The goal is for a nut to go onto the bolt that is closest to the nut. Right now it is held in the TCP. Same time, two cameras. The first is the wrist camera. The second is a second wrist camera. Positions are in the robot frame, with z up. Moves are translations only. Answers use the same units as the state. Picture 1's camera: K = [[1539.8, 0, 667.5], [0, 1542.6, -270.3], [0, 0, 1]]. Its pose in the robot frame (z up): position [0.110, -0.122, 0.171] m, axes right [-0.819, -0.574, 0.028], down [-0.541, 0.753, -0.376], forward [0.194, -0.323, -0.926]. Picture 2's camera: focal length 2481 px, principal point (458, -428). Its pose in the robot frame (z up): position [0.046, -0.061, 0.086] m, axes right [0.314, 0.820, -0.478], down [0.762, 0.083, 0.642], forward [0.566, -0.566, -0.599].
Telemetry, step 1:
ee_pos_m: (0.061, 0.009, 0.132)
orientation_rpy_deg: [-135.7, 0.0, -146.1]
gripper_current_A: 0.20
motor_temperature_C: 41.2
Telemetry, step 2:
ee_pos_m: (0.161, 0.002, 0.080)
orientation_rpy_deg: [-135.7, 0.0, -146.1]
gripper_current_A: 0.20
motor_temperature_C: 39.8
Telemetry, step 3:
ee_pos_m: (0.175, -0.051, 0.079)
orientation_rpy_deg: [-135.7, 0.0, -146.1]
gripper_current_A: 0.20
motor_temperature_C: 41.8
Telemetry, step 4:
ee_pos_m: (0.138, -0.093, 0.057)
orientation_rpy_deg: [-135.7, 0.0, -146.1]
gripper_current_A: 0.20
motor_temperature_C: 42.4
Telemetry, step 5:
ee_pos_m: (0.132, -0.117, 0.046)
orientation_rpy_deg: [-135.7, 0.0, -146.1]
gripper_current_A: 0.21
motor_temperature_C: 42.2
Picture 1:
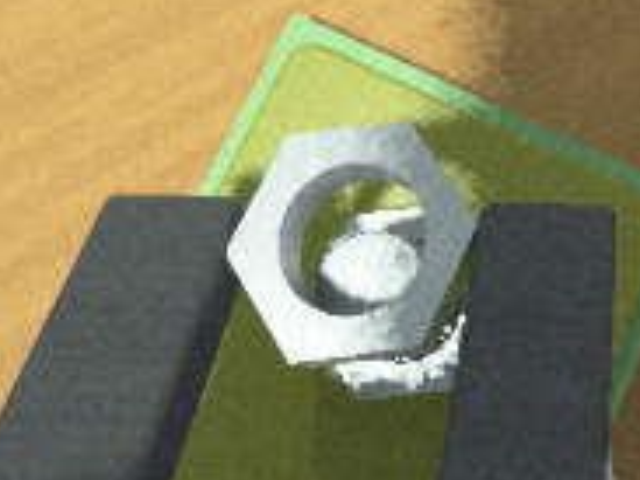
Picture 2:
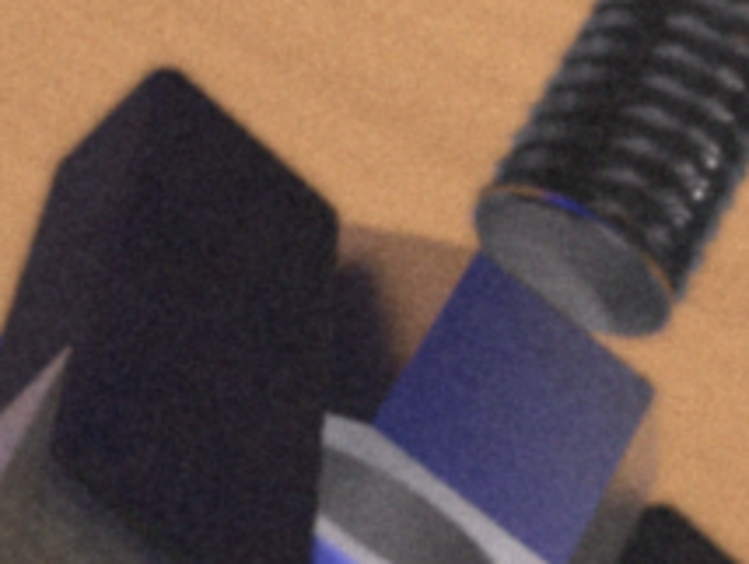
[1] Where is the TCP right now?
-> (0.132, -0.117, 0.046)
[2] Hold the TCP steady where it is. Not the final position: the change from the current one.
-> (0.000, 0.000, 0.000)
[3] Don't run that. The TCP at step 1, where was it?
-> (0.061, 0.009, 0.132)
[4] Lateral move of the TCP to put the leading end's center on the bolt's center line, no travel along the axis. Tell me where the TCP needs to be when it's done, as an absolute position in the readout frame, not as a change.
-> (0.131, -0.115, 0.046)
